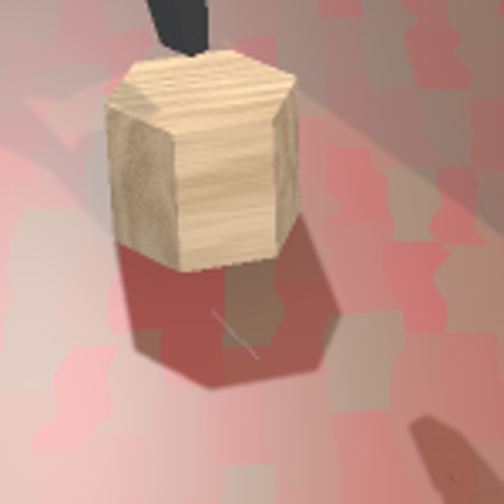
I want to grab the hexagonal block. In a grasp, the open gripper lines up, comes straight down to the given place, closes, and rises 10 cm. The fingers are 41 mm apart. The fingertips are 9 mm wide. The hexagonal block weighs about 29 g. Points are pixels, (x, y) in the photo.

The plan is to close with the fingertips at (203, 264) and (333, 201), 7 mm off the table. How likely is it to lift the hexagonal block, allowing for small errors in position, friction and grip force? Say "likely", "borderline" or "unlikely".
unlikely
